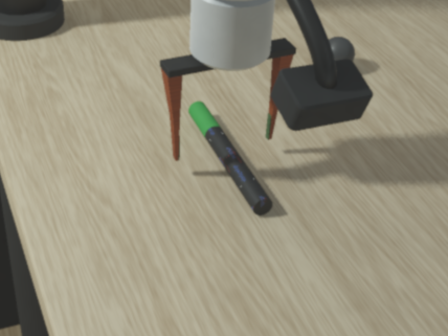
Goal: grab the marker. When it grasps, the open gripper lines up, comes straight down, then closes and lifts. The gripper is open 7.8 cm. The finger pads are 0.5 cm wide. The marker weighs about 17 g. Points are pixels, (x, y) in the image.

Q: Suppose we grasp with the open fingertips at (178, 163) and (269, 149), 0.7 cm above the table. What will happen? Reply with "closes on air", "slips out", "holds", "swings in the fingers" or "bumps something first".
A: holds
